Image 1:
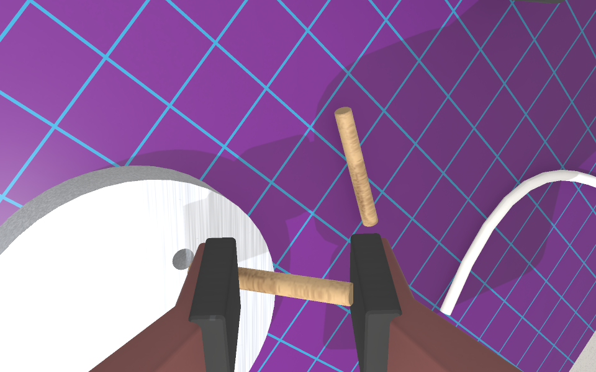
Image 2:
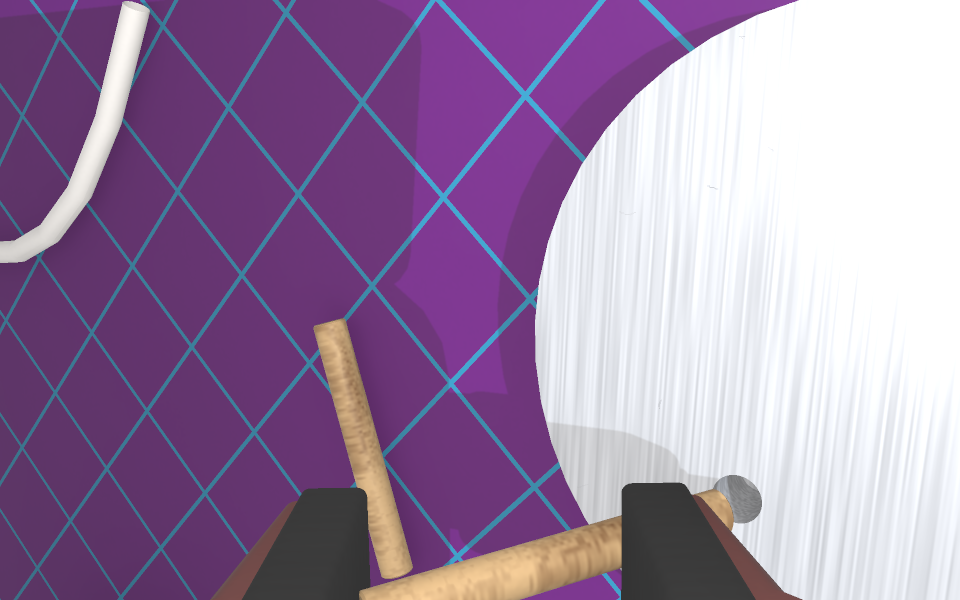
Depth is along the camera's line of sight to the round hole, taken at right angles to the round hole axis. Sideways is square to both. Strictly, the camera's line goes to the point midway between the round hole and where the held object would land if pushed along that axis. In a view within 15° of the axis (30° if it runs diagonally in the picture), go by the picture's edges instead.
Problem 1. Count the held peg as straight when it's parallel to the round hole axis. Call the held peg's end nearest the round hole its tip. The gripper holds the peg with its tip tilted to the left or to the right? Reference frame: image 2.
The tip is tilted to the right.
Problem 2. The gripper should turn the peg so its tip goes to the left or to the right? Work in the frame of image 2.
So the tip goes to the left.
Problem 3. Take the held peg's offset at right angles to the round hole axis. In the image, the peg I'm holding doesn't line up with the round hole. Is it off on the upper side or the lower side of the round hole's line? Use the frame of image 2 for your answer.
upper
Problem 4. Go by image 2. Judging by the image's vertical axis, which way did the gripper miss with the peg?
Up
